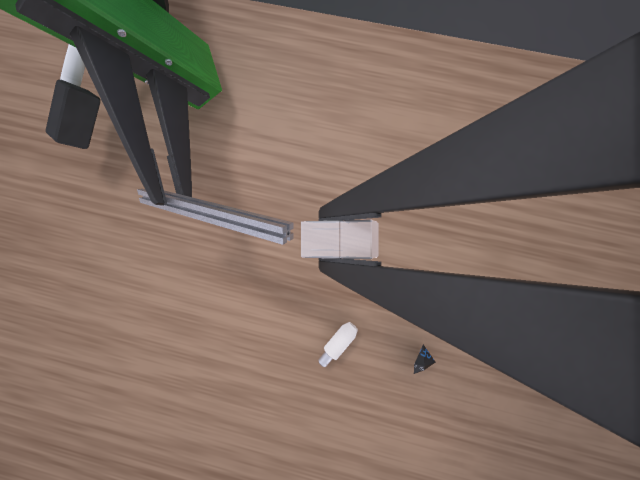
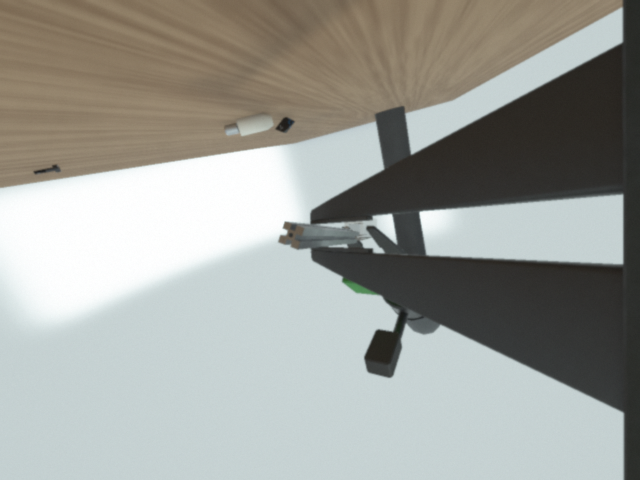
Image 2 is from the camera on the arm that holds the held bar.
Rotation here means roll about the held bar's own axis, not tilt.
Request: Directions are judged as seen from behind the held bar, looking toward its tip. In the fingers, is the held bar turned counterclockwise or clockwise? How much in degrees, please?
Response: Clockwise, 20°
